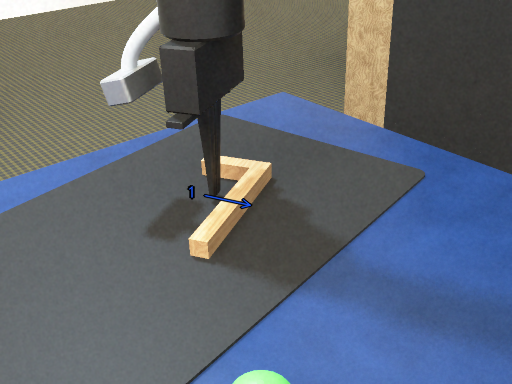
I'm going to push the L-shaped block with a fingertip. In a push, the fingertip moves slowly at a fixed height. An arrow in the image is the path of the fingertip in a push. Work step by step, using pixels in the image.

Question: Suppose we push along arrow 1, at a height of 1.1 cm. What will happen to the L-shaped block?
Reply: Center of mass: [233, 194]
Path: [204, 195] to [250, 205]
Looking along the push, its line passes 1.7 cm right of the center of mass.
Pushing on the right turns it counterclockwise.
Answer: It slides, and turns counterclockwise by about 15° (seen from above).
